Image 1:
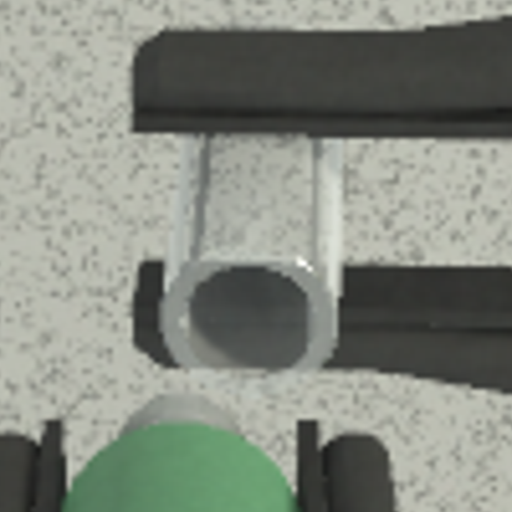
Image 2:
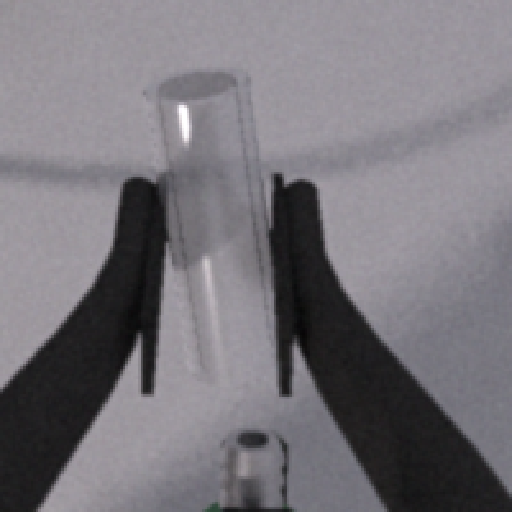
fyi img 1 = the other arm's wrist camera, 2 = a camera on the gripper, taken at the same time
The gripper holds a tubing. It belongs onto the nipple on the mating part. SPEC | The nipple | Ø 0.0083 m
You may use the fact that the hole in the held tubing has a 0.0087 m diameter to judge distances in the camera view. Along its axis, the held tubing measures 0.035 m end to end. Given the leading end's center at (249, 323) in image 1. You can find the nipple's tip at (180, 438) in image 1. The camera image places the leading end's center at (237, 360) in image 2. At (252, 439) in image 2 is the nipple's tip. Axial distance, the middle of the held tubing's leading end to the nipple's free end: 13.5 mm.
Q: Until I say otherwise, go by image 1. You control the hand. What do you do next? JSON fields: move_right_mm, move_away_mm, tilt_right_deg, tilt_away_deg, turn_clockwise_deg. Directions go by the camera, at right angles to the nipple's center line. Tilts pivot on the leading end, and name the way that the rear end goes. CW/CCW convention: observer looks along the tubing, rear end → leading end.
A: {"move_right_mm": -4.6, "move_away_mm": 2.0, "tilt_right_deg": -3, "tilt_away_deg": 8, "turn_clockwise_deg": 0}
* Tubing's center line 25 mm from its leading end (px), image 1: (261, 146)
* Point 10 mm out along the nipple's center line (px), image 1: (180, 374)
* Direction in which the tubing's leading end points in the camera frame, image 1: [-0.06, 0.54, -0.84]
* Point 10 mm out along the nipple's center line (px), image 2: (254, 368)
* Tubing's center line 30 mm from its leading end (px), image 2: (203, 131)
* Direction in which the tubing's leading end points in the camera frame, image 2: [0.13, 0.91, 0.40]
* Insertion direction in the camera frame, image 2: [-0.02, 0.94, 0.35]
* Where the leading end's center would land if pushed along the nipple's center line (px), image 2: (235, 458)
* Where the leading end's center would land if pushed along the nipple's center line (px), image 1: (253, 406)
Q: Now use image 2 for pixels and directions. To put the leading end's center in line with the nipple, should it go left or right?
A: Right
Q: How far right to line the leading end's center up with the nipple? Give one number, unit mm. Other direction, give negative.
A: +2.1
